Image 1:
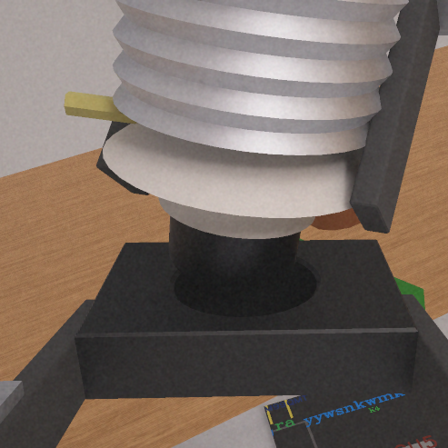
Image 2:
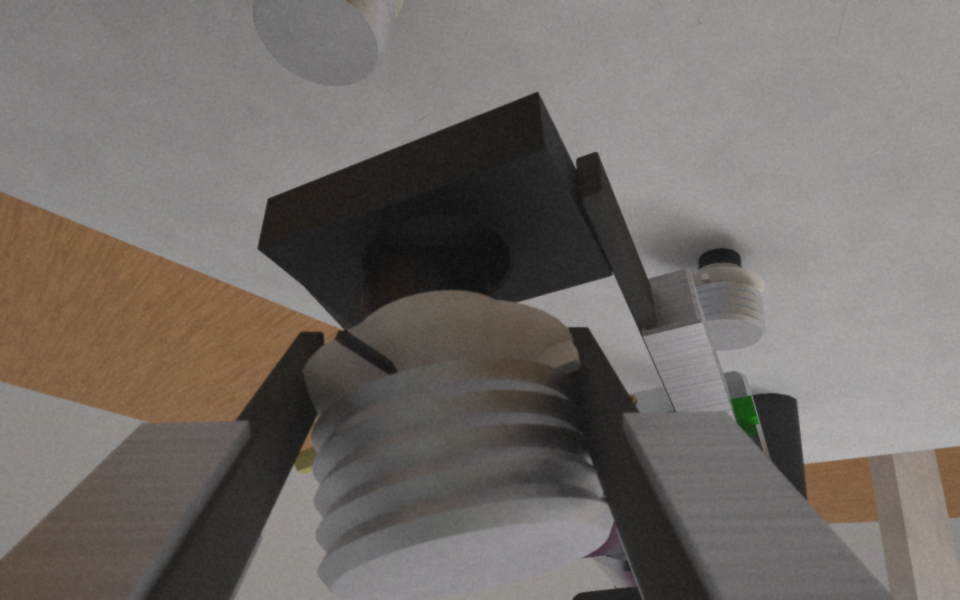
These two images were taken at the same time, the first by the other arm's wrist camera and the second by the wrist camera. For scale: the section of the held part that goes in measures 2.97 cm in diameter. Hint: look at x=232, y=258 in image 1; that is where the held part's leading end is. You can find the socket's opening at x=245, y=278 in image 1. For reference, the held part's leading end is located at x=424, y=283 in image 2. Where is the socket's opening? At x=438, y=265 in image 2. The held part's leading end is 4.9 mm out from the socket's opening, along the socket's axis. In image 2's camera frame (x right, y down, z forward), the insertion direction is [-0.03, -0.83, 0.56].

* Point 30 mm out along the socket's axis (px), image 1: x=241, y=154
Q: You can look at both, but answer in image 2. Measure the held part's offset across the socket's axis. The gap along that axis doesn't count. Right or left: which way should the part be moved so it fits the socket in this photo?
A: right
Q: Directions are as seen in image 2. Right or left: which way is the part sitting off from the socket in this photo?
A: left
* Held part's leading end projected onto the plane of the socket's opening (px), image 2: x=424, y=266
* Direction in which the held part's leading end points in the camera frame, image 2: [-0.18, -0.82, 0.54]
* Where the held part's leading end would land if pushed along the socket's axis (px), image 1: x=232, y=277
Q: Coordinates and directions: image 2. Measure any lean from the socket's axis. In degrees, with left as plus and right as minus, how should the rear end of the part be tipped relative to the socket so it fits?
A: +9°
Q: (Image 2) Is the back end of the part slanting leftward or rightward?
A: It slants rightward.
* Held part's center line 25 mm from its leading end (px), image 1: x=243, y=157
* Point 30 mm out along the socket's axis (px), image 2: x=437, y=380
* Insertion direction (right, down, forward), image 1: [0.00, 0.90, 0.44]
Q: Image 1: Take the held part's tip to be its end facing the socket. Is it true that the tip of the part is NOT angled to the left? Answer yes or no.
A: no
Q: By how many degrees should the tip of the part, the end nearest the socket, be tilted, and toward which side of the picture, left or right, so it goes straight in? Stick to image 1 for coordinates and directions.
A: 8° to the right
